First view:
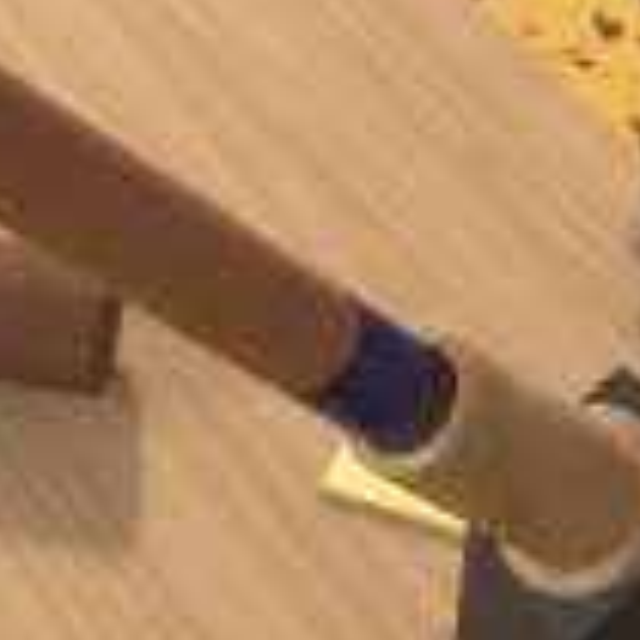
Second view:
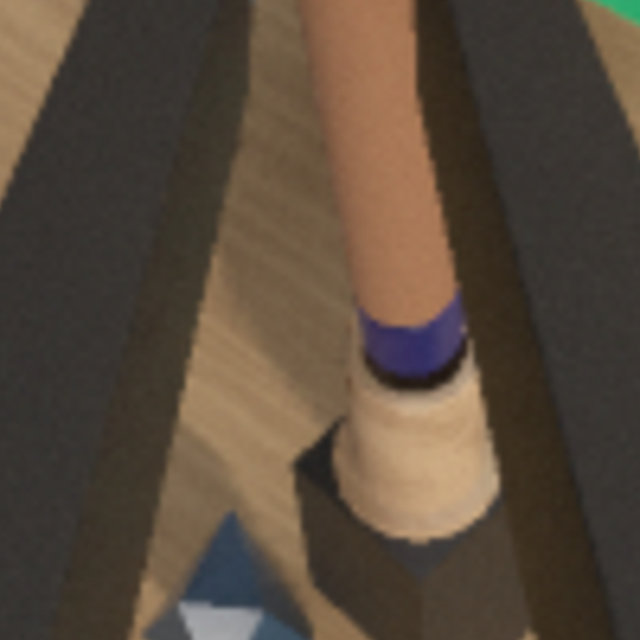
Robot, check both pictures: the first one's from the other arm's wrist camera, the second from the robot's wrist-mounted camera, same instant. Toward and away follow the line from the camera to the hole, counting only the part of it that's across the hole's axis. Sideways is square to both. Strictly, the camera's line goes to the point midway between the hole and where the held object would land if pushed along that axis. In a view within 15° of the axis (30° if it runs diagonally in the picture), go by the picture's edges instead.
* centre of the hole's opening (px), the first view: (405, 397)
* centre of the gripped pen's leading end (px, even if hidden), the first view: (385, 385)
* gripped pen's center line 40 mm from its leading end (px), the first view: (70, 190)
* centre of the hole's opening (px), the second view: (414, 345)
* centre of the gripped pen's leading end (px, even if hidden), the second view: (413, 332)
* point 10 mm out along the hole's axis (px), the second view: (411, 298)
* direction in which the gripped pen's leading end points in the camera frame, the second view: [0.03, 0.60, 0.80]
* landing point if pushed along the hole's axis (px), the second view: (413, 345)
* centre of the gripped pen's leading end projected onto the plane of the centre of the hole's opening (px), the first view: (405, 397)

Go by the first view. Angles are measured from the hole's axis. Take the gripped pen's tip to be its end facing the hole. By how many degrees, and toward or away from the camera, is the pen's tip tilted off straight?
3 degrees, away from the camera.

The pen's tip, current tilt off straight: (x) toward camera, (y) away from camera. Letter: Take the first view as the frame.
y

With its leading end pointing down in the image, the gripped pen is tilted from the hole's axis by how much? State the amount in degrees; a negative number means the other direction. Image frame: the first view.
1

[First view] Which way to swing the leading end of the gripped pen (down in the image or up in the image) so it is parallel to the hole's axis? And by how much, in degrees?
up, 1°
